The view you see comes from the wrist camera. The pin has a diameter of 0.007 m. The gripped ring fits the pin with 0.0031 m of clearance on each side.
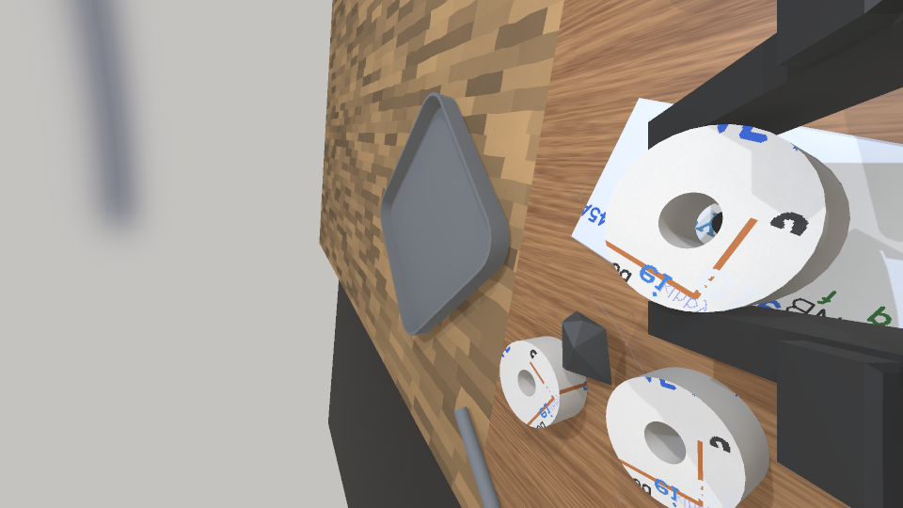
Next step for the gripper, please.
It's lined up and straight, so guide it straight on.
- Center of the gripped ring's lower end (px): (724, 225)
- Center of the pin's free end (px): (727, 223)
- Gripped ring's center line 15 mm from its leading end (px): (698, 222)
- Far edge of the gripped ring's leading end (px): (644, 214)
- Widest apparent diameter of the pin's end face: 33 px
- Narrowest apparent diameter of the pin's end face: 26 px
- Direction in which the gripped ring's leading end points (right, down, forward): [0.86, 0.00, 0.51]
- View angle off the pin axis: 19°
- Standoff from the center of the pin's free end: 0.0 cm
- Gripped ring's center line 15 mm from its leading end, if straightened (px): (698, 222)
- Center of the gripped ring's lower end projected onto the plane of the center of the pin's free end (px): (724, 225)
